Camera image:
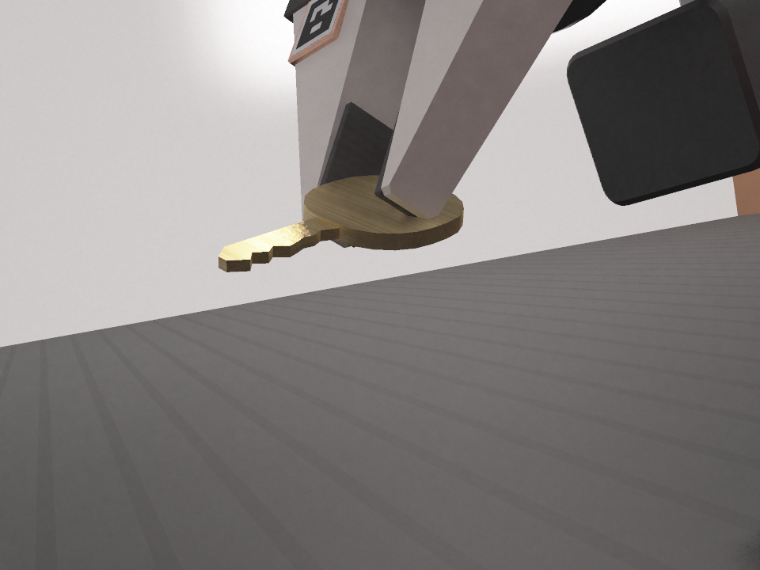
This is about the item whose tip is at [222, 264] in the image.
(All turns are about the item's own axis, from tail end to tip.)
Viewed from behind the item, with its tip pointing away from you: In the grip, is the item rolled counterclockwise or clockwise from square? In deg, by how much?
31.2 deg counterclockwise
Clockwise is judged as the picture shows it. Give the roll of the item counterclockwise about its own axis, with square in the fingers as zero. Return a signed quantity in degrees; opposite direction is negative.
-31.2
